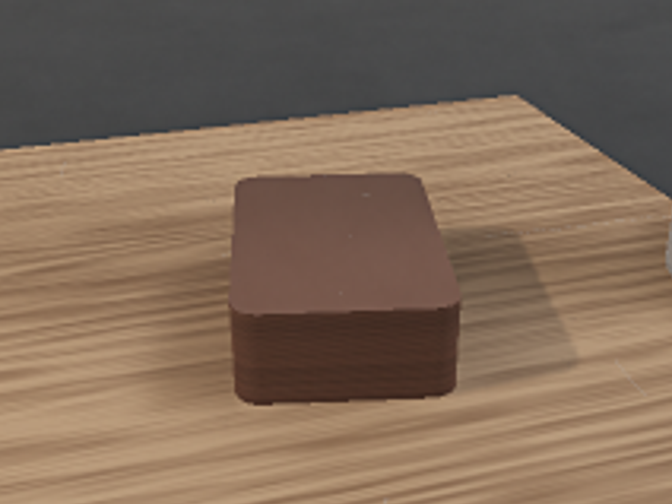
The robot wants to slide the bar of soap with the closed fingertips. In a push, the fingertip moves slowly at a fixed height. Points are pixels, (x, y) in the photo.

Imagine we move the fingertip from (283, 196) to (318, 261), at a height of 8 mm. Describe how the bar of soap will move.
It slides along with almost no turn.
